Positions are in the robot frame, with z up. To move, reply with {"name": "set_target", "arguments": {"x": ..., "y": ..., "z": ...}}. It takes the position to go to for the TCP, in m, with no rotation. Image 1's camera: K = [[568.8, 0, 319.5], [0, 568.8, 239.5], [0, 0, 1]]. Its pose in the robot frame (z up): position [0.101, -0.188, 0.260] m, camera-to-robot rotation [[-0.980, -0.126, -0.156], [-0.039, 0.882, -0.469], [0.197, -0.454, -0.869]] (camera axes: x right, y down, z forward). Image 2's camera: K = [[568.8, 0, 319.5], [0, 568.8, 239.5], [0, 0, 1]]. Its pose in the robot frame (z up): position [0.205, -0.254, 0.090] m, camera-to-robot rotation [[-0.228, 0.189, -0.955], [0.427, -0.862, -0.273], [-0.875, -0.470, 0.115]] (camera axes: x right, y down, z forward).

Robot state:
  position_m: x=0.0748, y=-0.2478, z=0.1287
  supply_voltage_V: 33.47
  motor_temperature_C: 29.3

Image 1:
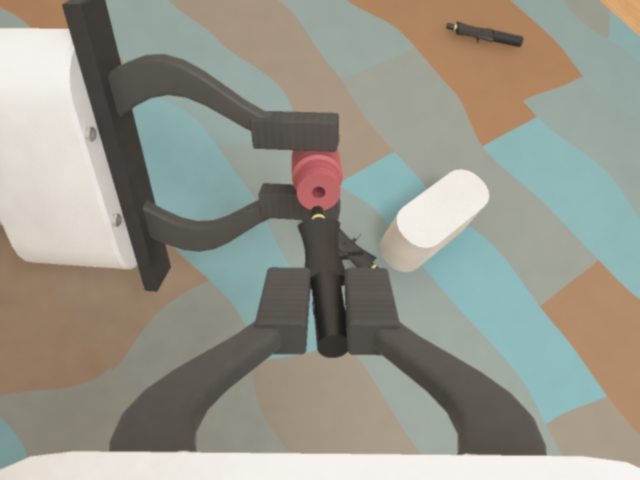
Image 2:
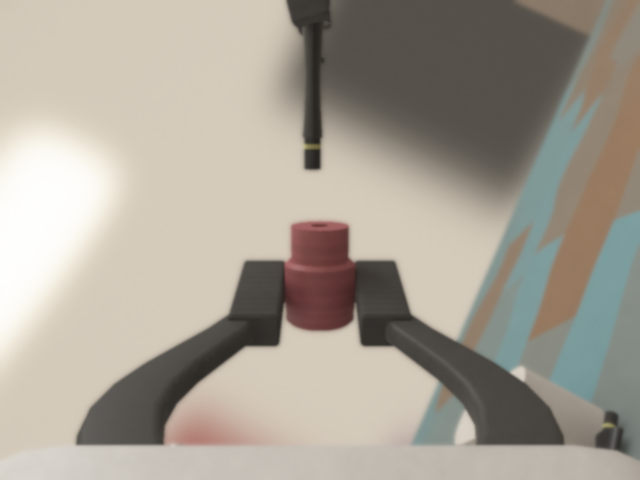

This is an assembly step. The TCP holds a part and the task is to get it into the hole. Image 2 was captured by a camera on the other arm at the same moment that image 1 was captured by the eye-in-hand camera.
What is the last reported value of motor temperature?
29.3 C
